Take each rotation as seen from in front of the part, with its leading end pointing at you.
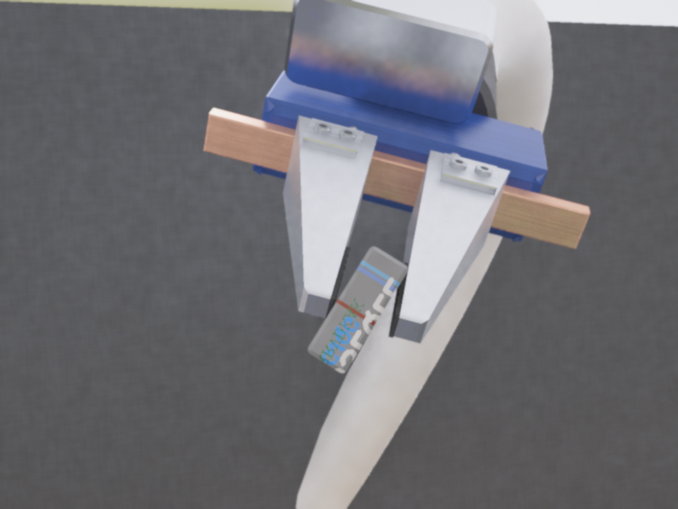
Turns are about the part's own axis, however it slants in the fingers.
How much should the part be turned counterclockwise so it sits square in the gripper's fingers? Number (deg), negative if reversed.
17
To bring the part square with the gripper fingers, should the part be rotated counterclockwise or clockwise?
Counterclockwise
